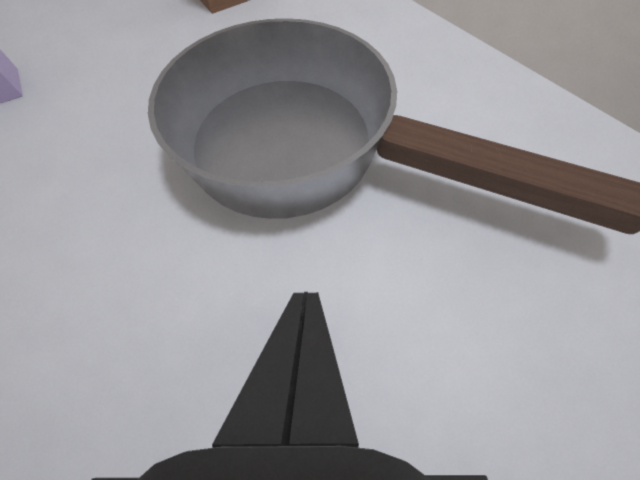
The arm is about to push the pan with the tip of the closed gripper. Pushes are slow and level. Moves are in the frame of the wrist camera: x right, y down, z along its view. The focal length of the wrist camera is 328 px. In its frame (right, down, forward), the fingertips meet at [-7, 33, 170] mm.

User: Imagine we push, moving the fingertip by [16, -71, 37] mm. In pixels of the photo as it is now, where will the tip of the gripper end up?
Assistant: [333, 180]

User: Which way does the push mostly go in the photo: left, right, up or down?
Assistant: up

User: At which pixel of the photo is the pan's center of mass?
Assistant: [293, 129]

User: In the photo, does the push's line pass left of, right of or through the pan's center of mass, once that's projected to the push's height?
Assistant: Right of it

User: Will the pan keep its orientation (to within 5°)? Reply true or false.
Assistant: false
